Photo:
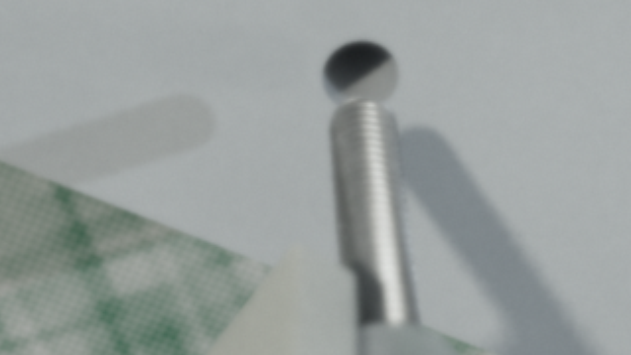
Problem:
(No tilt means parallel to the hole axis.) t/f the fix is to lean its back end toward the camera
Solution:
true

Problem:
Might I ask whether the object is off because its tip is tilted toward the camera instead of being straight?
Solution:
Yes

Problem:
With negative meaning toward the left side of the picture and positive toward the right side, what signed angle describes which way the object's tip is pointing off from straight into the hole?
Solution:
+3°

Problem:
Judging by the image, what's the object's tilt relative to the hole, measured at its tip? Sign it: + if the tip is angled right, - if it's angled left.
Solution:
3°
